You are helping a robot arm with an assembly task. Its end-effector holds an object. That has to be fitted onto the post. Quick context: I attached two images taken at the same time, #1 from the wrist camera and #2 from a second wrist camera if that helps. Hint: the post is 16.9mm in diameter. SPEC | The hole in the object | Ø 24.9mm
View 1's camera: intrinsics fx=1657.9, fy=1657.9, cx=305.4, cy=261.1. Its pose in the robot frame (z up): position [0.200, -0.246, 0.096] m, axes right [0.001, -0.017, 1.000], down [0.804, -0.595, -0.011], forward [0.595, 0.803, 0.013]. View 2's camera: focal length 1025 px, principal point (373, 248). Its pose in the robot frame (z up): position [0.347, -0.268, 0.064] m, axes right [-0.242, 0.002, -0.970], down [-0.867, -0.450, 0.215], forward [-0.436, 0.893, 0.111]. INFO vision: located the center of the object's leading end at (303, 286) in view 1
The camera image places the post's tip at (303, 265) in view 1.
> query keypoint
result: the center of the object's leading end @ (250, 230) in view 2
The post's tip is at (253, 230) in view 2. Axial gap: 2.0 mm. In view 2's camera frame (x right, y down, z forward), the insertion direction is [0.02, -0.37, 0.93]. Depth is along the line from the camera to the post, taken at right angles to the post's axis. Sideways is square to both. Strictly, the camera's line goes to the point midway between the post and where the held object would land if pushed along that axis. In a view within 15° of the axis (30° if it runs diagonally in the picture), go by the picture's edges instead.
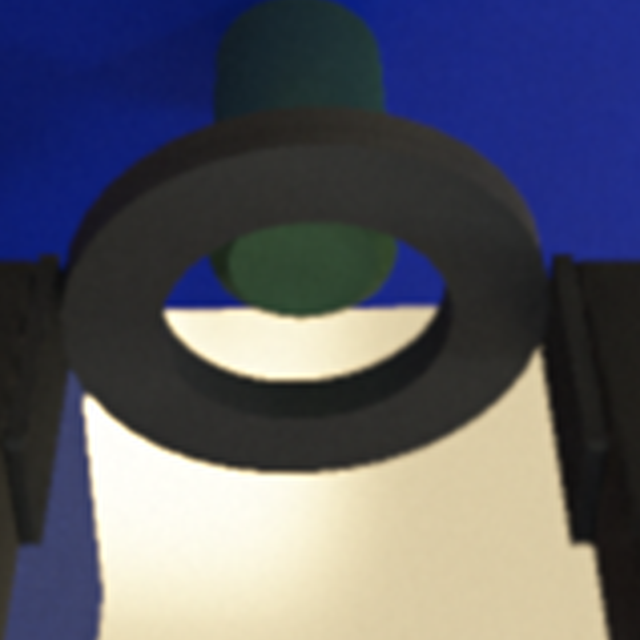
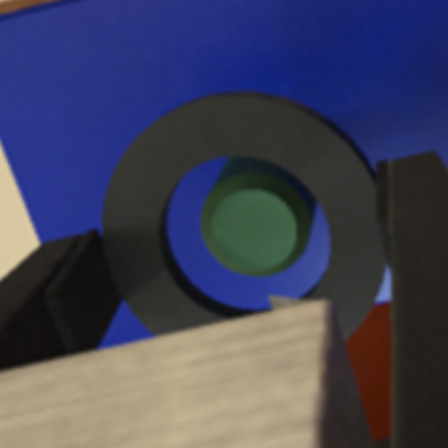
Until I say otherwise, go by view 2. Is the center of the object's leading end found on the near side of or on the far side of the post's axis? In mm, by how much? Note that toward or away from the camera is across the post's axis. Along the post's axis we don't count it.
Near side, 0.6 mm

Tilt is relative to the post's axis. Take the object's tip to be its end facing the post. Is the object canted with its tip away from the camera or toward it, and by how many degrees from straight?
Tip away from the camera, 2°

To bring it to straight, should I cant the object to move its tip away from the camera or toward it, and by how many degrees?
Tip toward the camera, 2°
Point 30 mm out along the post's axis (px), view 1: (309, 533)
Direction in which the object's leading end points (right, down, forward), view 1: [-0.07, -0.71, 0.70]
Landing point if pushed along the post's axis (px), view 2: (252, 226)
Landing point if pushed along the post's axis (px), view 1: (303, 271)
